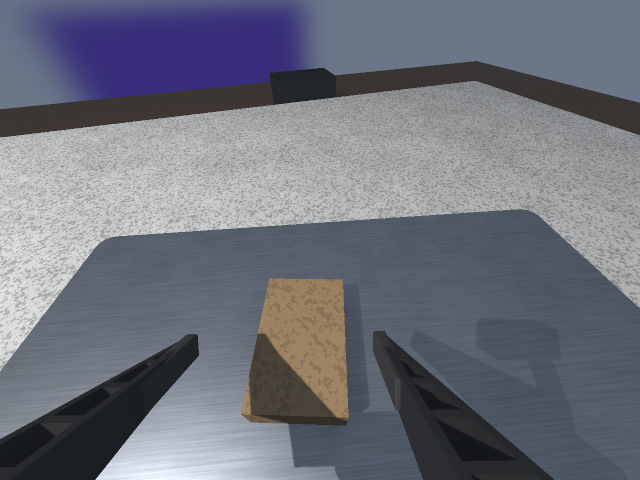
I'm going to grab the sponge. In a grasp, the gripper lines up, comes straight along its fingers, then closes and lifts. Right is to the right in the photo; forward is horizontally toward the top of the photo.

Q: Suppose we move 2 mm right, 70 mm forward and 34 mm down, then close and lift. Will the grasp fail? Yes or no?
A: Yes
